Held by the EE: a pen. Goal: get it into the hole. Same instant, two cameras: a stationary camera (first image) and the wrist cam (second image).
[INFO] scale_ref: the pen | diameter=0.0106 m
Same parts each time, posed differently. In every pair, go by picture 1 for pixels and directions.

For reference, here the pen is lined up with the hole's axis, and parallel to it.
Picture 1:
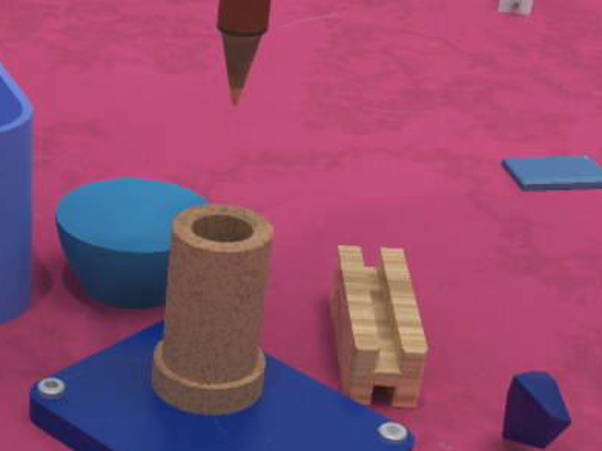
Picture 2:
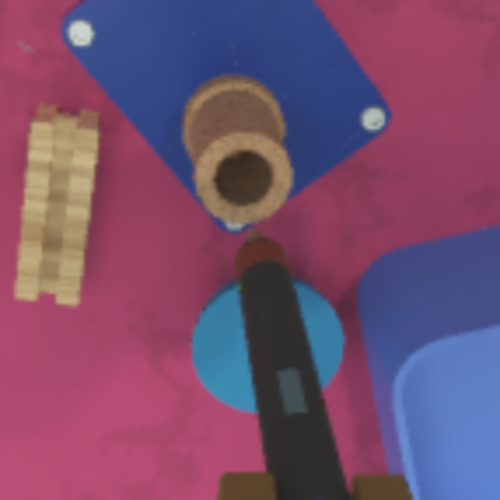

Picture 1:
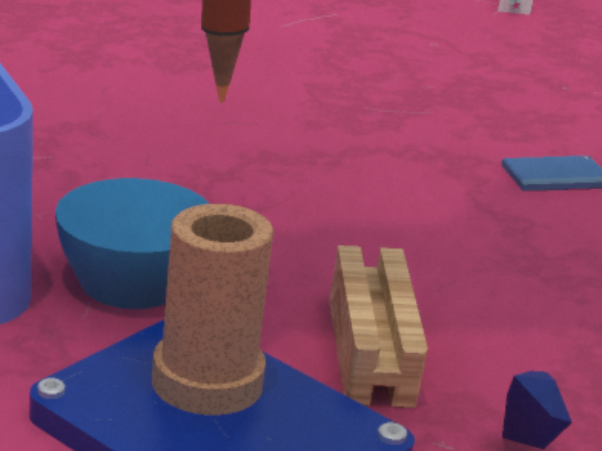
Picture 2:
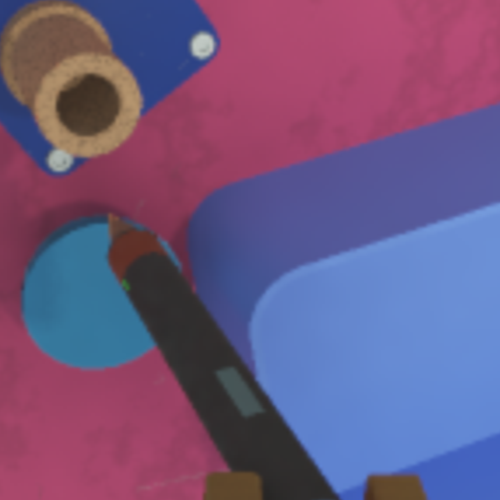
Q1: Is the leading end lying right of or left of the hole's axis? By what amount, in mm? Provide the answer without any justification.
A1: 3 mm left

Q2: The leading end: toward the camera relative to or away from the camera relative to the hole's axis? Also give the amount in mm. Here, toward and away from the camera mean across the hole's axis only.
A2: 16 mm away
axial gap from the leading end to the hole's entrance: 23 mm

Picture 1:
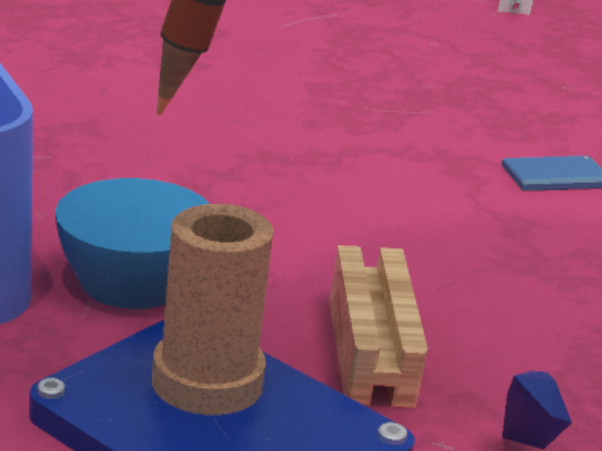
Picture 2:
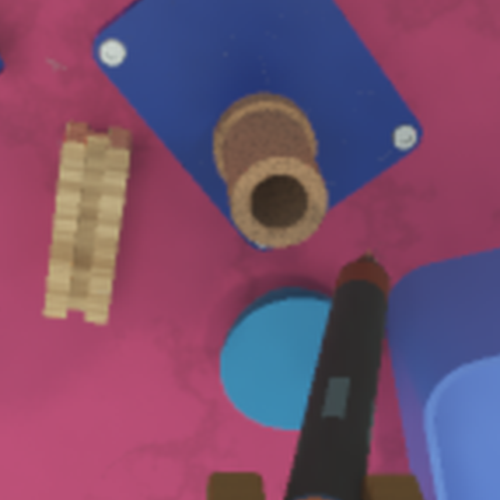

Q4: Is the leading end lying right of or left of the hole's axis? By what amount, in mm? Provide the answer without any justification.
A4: 16 mm left

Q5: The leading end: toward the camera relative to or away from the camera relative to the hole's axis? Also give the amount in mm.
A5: 3 mm toward
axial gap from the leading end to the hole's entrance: 27 mm

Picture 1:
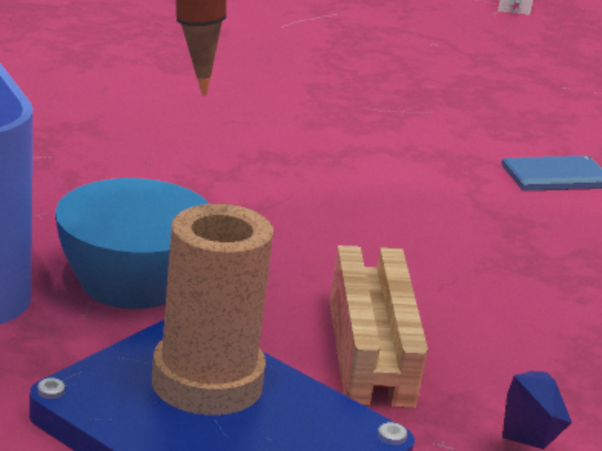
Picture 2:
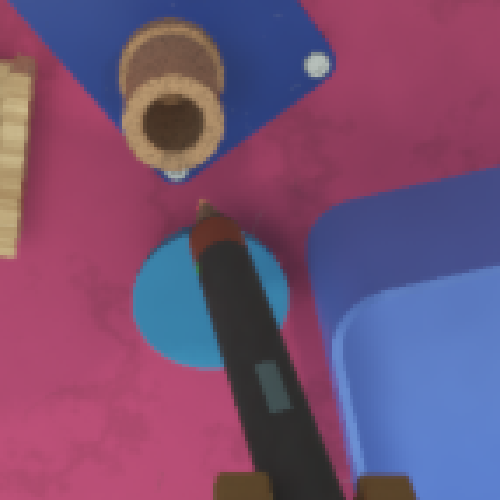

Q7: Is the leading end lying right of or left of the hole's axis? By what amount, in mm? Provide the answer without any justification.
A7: 7 mm left

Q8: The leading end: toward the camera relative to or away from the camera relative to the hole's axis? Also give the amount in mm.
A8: 5 mm away
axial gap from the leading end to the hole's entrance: 29 mm

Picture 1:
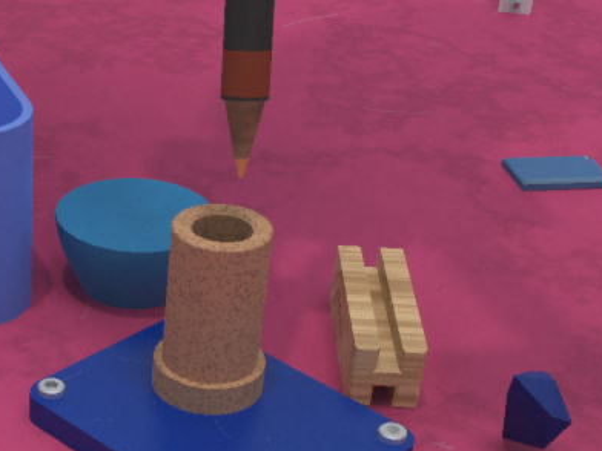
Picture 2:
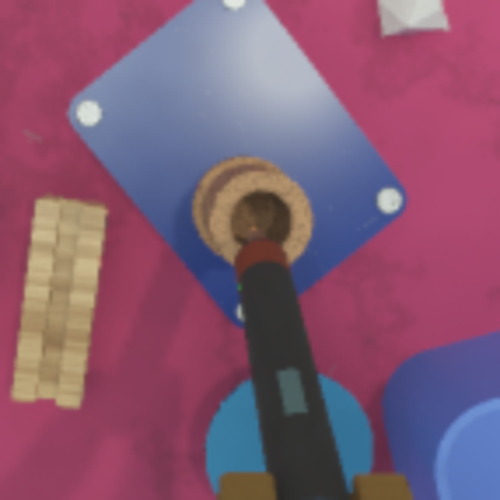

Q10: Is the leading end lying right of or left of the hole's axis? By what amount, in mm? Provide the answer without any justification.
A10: 3 mm right

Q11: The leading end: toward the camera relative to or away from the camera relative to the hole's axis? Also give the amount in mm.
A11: 1 mm away
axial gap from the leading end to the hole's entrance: 12 mm
